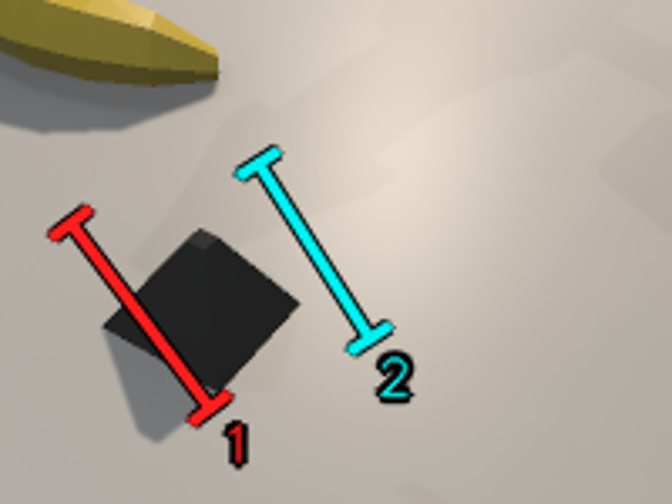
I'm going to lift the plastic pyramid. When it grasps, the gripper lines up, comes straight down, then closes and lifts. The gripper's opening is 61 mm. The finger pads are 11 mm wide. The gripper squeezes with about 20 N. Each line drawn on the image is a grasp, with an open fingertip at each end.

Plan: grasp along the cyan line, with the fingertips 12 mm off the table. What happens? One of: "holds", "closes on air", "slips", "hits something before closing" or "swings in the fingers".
closes on air
